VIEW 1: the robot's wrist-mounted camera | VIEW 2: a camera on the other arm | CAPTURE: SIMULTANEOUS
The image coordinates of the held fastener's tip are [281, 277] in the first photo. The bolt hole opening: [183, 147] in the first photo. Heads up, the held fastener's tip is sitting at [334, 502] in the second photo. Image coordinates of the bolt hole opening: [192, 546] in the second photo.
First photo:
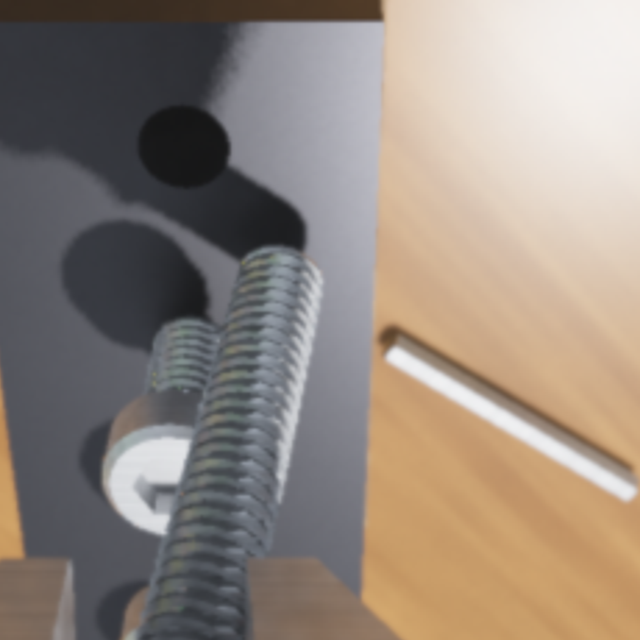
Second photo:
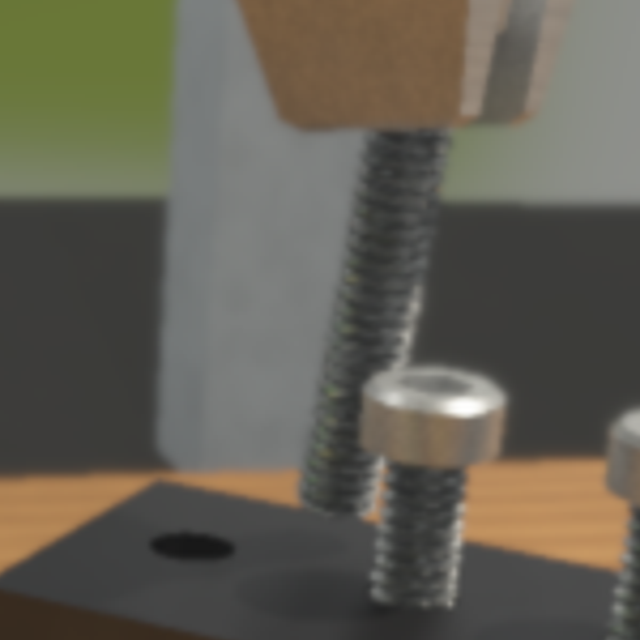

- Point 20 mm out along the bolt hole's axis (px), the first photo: [159, 268]
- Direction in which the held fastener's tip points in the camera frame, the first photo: [0.21, -0.63, 0.75]
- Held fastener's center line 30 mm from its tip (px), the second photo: [394, 204]
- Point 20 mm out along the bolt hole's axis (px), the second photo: [203, 339]
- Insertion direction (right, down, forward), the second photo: [-0.07, 0.90, 0.43]
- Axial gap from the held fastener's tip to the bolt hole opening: 4.1 mm
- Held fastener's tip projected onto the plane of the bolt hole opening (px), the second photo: [331, 542]
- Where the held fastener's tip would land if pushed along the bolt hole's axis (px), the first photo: [282, 252]
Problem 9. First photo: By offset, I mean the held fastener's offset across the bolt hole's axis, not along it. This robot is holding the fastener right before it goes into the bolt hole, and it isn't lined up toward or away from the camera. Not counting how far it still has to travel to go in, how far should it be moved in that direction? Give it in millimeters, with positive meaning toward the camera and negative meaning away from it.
+9.7 mm
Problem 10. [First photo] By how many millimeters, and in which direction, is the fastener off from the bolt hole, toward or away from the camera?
9.7 mm away from the camera
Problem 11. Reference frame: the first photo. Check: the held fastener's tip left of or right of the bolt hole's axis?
Right
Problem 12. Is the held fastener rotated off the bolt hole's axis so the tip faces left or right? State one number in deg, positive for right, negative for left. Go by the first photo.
+6
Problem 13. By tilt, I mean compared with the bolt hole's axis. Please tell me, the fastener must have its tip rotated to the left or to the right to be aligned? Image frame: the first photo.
To the left.
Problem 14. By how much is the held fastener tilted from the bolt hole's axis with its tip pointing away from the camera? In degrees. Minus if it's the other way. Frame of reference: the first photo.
-10
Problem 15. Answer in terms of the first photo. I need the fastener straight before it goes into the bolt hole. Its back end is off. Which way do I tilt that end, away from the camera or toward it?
Toward the camera.
